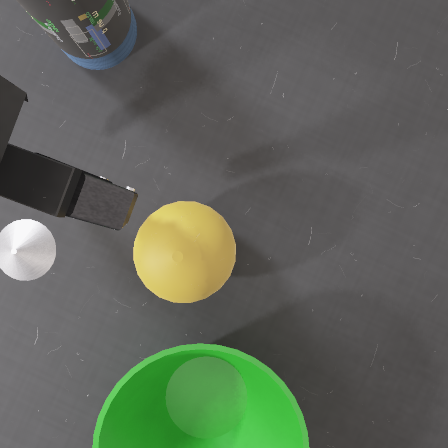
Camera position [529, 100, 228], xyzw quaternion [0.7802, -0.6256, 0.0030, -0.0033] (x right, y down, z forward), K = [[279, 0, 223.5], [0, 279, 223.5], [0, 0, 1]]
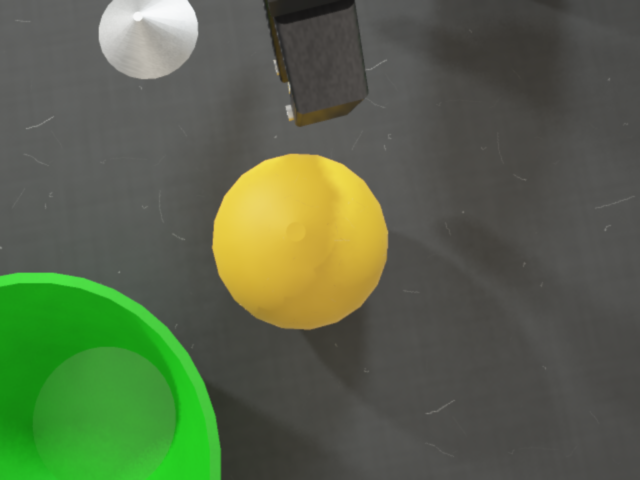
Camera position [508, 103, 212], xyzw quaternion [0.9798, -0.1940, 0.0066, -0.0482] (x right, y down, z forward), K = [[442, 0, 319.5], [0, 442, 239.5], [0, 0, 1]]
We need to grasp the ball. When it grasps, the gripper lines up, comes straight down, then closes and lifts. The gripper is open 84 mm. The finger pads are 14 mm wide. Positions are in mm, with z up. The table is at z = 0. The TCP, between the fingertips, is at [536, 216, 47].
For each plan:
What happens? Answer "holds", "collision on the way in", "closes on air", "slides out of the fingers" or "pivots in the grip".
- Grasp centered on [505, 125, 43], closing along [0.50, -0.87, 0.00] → holds
